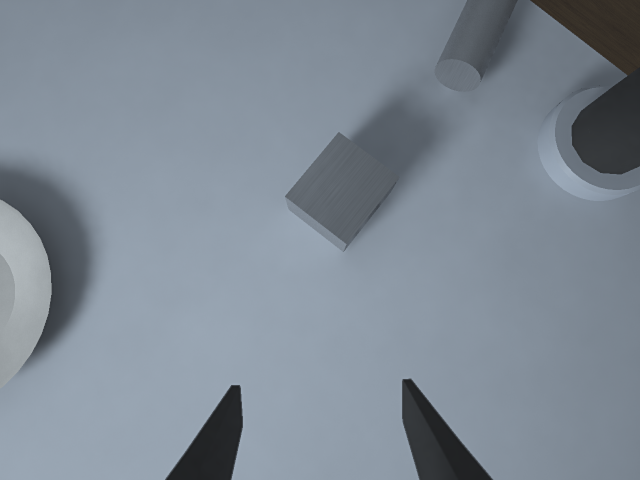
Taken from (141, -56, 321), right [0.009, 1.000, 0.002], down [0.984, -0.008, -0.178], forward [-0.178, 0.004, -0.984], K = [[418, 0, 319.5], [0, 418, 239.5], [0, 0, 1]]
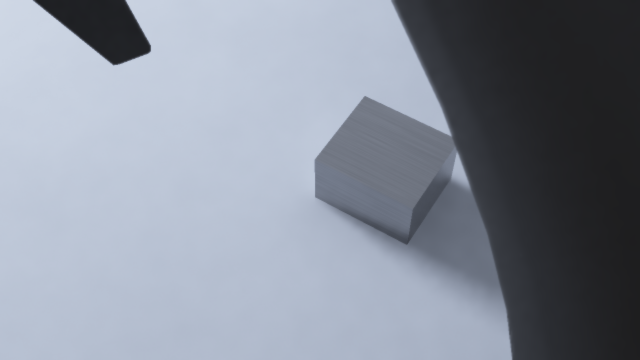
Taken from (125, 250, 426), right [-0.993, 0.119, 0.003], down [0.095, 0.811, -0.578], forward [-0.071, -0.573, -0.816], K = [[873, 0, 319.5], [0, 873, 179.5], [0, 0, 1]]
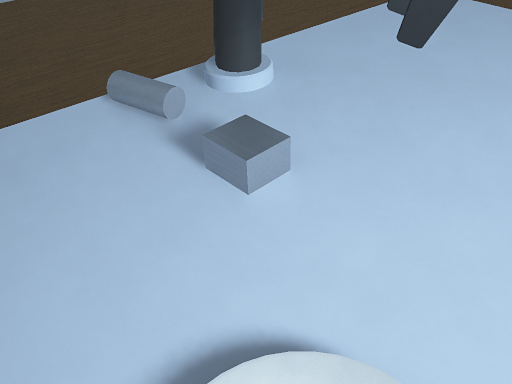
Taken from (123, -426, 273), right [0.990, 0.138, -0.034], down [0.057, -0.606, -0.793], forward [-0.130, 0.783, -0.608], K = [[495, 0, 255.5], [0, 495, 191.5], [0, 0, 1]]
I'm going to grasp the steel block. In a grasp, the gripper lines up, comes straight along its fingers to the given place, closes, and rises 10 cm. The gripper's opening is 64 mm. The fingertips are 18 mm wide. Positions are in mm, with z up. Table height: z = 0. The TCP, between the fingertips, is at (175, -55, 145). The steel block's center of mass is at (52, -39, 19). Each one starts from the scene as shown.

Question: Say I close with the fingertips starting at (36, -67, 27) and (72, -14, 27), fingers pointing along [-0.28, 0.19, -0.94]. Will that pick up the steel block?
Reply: Yes.

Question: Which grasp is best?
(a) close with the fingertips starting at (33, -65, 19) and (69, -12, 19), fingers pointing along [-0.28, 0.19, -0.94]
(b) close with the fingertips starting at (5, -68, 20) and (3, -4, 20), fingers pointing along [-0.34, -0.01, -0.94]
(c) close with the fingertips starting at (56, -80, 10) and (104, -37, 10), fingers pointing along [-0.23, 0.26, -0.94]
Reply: (a)

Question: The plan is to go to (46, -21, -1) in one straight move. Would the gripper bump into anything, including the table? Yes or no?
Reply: Yes

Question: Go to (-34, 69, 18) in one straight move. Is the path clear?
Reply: Yes

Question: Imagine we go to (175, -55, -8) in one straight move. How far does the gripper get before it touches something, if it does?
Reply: About 143 mm

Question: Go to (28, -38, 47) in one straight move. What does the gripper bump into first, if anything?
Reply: Nothing

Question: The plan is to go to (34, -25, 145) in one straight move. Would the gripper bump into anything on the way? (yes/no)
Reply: no
